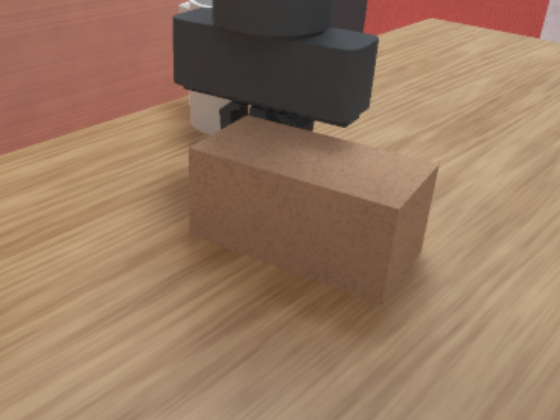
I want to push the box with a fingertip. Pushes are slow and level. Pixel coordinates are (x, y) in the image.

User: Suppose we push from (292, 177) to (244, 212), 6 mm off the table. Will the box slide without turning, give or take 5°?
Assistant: No.
